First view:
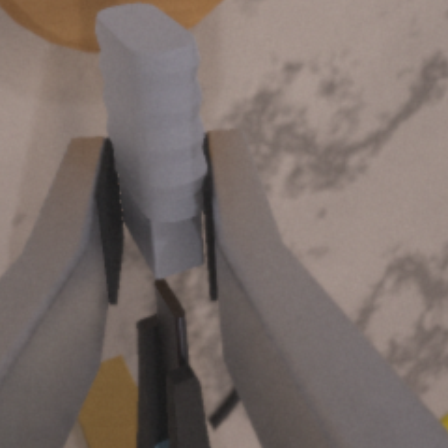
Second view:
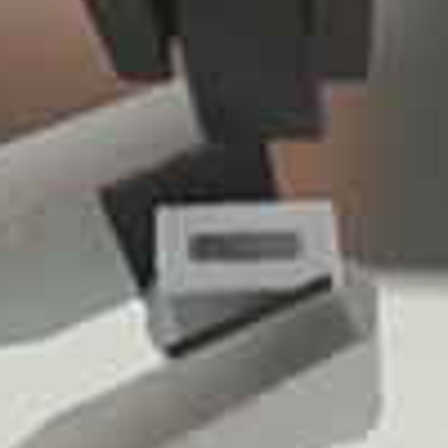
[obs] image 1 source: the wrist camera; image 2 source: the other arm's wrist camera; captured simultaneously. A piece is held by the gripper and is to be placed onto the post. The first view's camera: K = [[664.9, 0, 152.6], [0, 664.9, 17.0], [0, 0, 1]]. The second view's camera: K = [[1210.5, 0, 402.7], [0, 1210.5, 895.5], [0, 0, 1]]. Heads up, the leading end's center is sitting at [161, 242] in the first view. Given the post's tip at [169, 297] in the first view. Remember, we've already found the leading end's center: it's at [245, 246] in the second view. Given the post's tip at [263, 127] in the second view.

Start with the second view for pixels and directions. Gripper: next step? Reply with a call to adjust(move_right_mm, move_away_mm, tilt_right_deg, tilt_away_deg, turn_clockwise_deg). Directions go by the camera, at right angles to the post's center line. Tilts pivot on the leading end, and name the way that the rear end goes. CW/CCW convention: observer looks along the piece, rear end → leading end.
adjust(3.5, 0.9, 0, 0, -2)

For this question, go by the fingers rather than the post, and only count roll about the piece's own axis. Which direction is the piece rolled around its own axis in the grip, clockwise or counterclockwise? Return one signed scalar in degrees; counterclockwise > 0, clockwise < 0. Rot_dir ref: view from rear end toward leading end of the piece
22.3
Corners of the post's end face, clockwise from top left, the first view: [152, 281], [163, 277], [187, 314], [175, 319]
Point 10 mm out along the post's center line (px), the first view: [165, 248]
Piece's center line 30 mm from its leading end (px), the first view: [146, 66]
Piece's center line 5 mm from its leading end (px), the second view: [252, 275]
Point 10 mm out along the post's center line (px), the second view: [277, 201]
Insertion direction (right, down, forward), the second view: [0.00, 0.00, -1.00]
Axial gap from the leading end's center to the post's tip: 14.0 mm
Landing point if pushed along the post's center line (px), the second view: [221, 149]
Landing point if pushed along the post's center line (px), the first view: [168, 313]
